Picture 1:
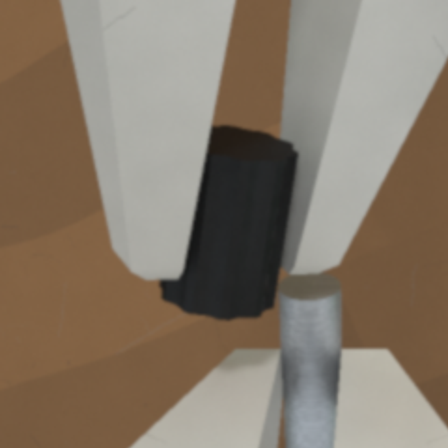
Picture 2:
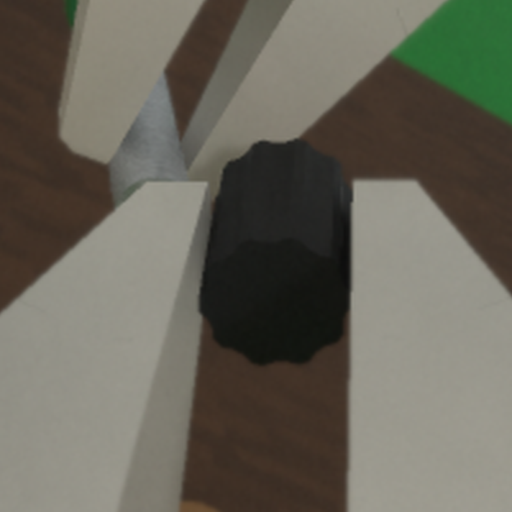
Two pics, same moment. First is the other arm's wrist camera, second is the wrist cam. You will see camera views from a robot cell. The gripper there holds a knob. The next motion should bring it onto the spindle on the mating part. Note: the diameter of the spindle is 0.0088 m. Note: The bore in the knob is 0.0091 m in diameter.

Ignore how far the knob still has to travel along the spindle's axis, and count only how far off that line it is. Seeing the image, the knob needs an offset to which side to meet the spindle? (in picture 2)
The left
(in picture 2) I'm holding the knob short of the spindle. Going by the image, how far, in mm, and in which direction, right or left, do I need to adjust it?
14 mm, left
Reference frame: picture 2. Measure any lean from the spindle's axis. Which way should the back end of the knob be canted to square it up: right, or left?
It should be canted right.
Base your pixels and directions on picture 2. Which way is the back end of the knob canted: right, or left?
It's canted left.
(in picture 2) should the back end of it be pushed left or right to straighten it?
right
